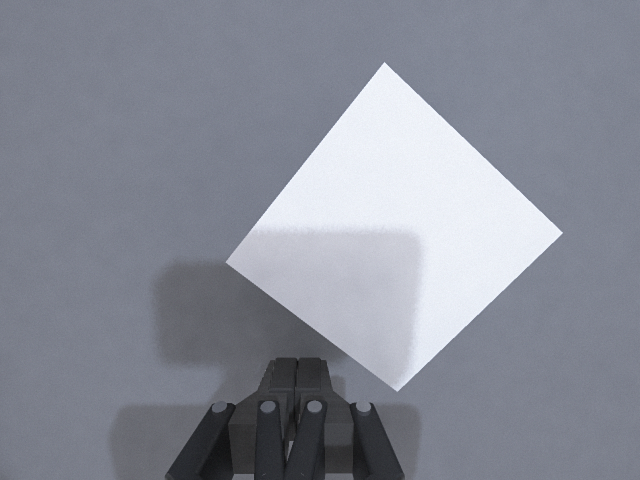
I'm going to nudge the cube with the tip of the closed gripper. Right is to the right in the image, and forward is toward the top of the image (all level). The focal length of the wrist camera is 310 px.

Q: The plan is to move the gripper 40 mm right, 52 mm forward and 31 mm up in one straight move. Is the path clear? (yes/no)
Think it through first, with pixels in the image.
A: Path of the gripper's tip: [298, 381] to [436, 290]
Height above the table: 13 mm to 45 mm
After 22 mm, a finger hits the cube at [392, 376].
Answer: no
